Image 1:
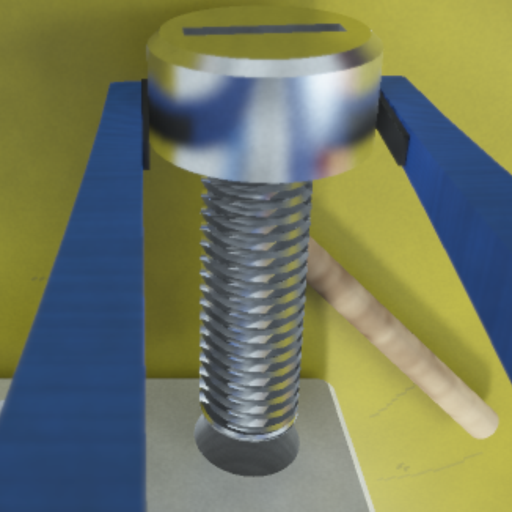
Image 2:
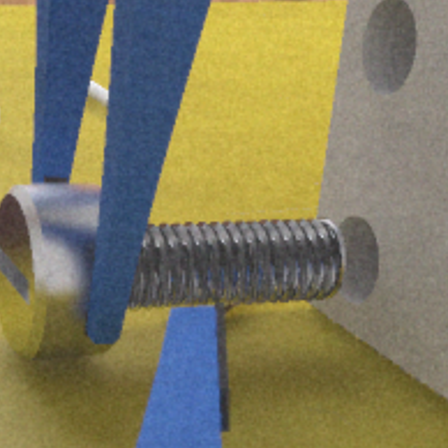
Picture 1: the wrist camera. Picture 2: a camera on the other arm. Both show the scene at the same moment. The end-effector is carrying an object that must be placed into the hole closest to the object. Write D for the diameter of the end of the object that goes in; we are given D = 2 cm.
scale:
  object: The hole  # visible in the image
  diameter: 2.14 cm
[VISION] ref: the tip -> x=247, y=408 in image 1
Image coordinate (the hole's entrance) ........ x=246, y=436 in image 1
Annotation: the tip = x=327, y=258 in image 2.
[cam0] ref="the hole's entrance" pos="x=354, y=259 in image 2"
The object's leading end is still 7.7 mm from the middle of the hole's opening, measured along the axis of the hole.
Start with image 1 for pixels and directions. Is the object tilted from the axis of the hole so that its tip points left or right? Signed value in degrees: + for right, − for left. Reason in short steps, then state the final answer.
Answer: Tip at x=247, y=408
50 mm back along its center line: x=256, y=185
If it were straight, that would be at x=256, y=185
The difference has a component of 0.2 px left
At about 5.73 px/mm, that's 0.2 / 5.73 = 0.0 mm
Its rear end leans asin(0.0 / 50) = 0° that way
=> 0

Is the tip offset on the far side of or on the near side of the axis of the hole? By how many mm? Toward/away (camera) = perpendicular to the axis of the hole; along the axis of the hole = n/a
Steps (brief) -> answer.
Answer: Image 1: tip at x=247, y=408, hole at x=246, y=436
Image 2: tip at x=327, y=258, hole at x=354, y=259
Let g be the gap along the axis, d the offset away from image 1's camera, and s the offset to the right in image 1
s ≈ 0.1 mm
In image 1 it looks 5.3 mm out along the axis: 0.73 g + 0.68 d = 5.3
In image 2 it looks -0.5 mm across the axis (down is positive): 0.88 d - 0.47 s = -0.5
Solving: g = 7.7 mm, d = -0.5 mm
=> near side, 0.5 mm
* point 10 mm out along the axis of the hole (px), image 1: x=247, y=397
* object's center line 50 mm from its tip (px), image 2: x=134, y=267
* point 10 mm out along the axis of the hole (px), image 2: x=318, y=261
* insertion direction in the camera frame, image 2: [0.93, -0.08, 0.36]
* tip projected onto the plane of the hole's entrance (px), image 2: x=354, y=257
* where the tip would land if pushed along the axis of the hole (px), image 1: x=246, y=438
